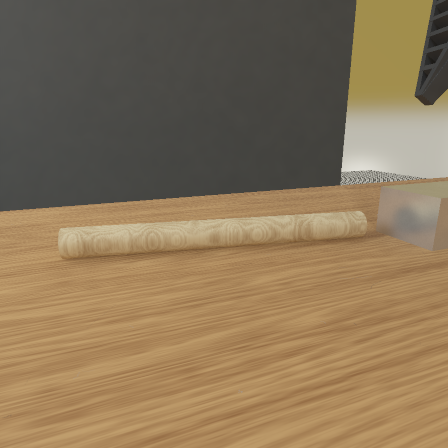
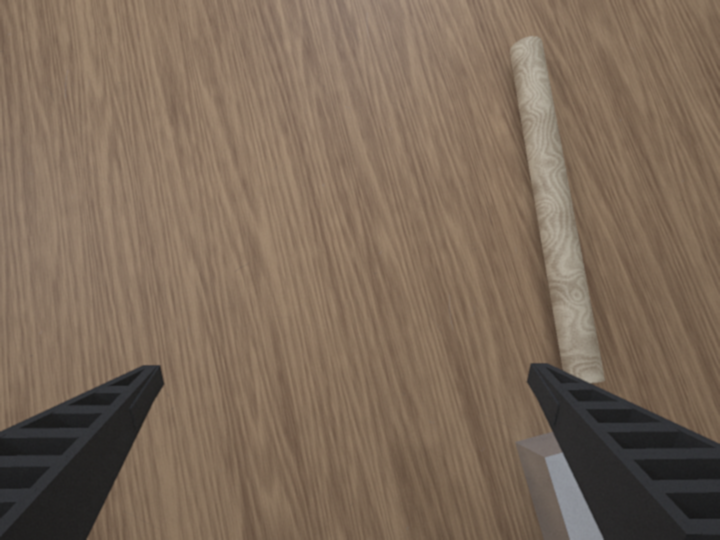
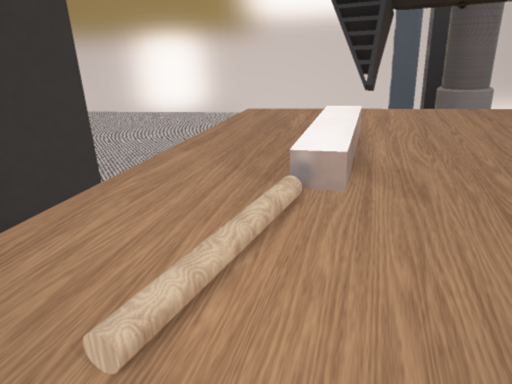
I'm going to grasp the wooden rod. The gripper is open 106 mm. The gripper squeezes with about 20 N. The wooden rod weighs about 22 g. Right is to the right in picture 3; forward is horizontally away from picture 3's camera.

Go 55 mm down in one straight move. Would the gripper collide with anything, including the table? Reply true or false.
false
